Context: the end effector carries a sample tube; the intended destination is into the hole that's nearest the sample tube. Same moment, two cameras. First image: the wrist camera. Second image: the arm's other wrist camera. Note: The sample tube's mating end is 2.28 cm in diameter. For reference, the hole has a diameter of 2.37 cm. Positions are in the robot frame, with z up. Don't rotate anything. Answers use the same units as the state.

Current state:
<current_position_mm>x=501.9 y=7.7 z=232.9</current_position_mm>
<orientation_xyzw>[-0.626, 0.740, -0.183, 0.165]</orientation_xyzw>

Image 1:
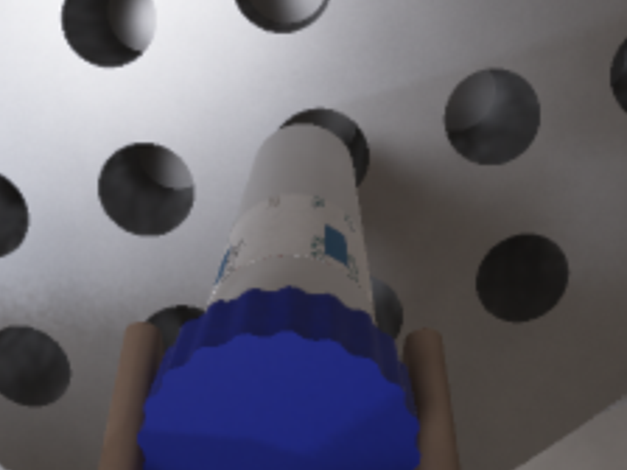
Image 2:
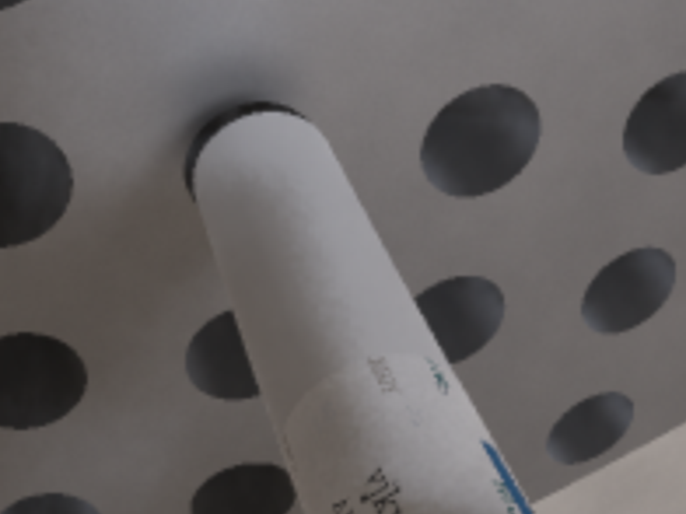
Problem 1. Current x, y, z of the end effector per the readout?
x=501.9 y=7.7 z=232.9
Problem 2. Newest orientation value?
[-0.626, 0.740, -0.183, 0.165]
